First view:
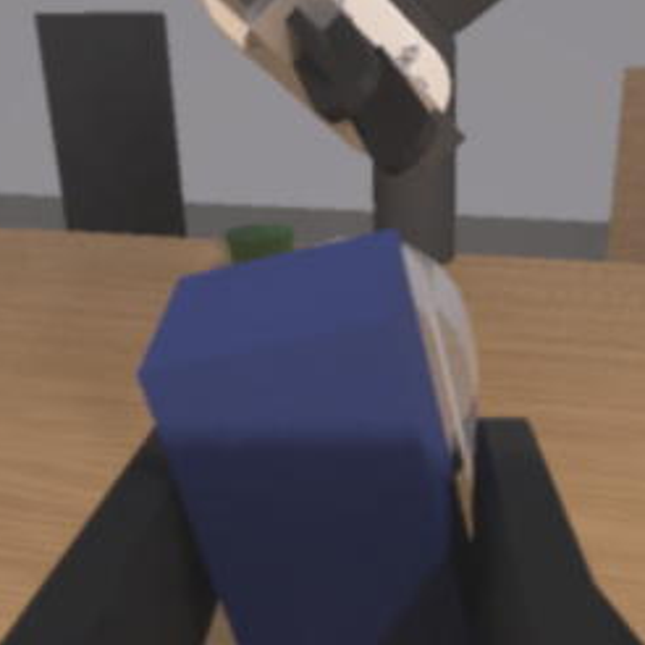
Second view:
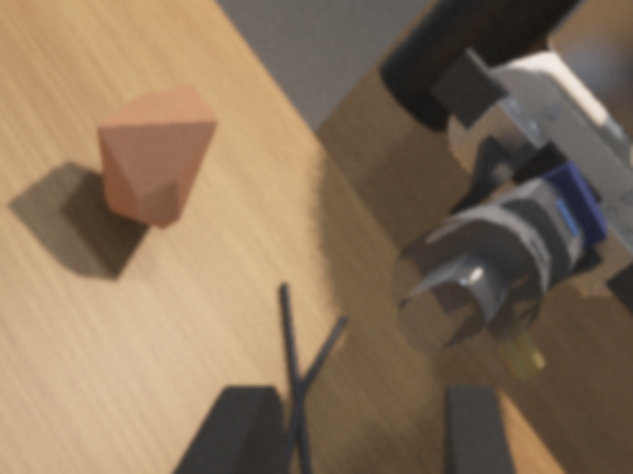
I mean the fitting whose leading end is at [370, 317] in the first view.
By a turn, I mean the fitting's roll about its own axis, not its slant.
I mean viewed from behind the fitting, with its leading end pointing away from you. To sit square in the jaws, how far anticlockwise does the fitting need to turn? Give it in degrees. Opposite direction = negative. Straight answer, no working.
-13
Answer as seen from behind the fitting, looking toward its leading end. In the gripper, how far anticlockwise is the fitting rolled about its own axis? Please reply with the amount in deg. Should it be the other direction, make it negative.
13
